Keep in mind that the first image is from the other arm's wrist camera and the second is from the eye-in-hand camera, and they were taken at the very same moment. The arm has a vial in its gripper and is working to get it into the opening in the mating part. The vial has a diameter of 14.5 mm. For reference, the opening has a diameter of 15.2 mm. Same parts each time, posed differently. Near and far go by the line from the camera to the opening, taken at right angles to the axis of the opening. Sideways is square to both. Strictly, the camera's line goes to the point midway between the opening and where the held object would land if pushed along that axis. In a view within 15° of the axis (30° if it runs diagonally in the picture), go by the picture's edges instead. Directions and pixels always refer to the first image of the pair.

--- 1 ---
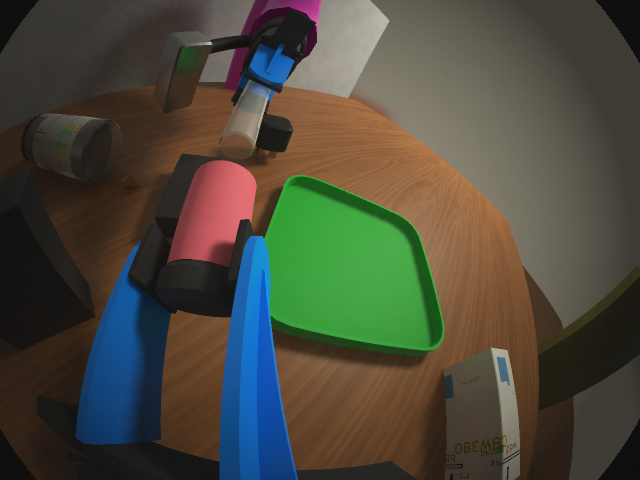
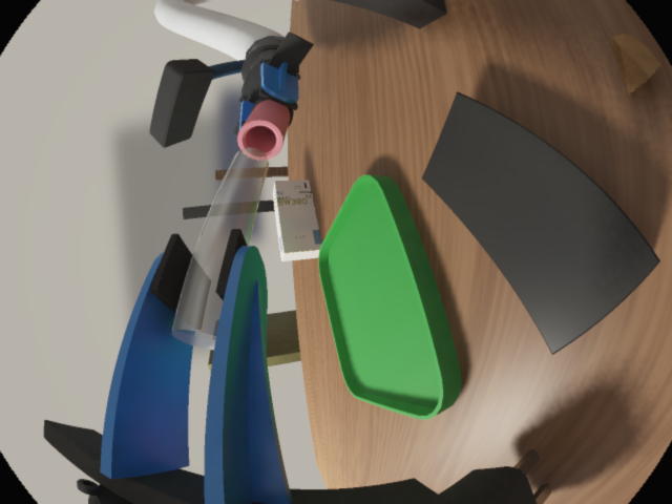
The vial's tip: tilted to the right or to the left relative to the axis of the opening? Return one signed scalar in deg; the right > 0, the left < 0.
0
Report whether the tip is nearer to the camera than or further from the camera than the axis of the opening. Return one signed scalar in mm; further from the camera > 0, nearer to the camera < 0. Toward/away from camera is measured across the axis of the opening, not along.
0.0
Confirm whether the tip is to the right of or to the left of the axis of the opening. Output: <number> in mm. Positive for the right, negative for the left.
0.0
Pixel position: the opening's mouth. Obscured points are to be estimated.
(225, 183)

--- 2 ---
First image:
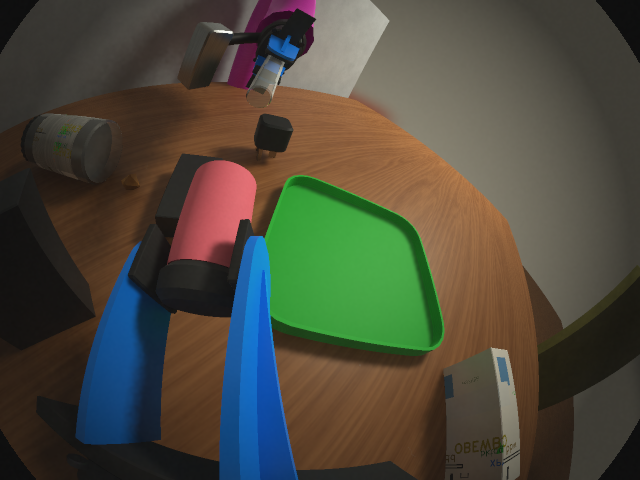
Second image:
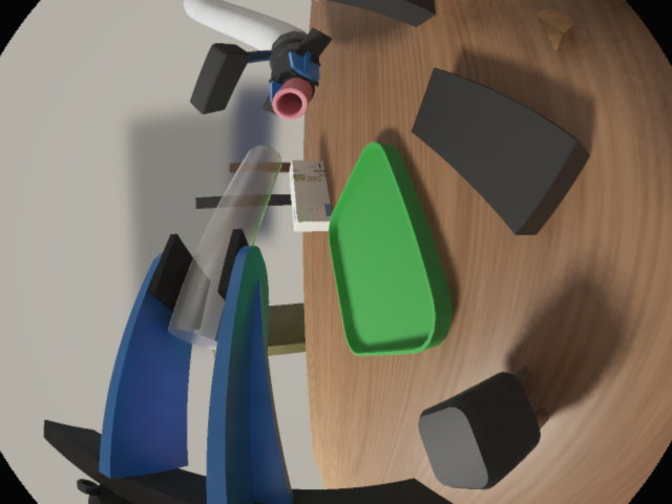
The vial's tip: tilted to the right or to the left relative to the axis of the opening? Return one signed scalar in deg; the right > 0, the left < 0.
-1
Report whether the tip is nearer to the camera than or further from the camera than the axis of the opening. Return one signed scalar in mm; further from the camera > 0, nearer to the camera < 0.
+0.2
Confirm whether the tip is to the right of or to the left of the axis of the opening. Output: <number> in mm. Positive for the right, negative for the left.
+2.2
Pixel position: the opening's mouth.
(225, 183)

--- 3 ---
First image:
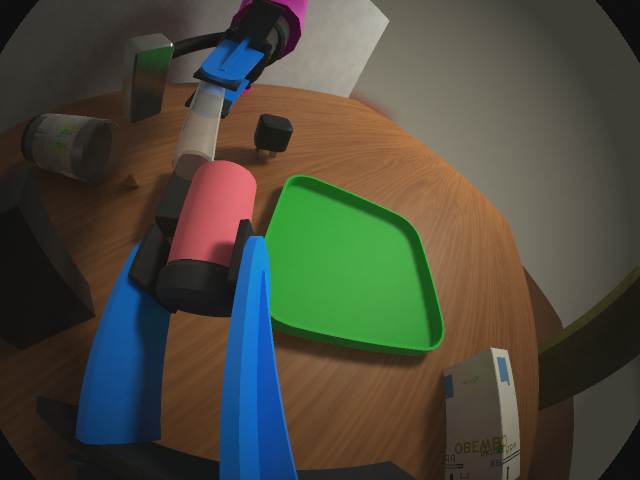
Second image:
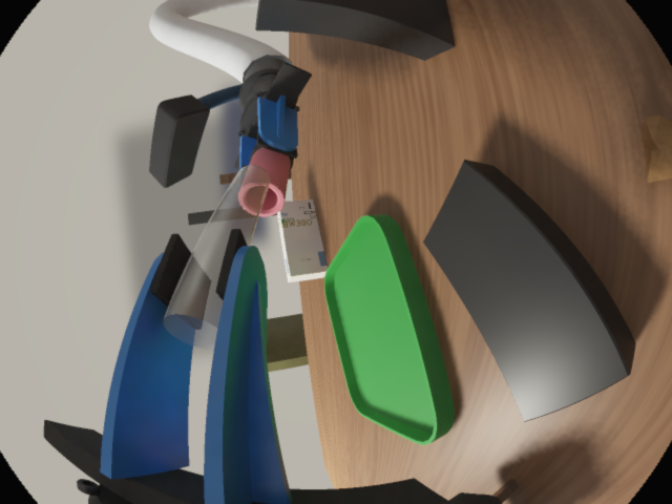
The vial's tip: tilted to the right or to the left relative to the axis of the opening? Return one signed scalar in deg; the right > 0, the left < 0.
+10
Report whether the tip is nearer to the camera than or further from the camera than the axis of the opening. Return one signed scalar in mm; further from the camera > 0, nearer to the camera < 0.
-0.5
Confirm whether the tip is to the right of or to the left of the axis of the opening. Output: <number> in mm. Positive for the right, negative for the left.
-12.7
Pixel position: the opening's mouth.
(225, 183)
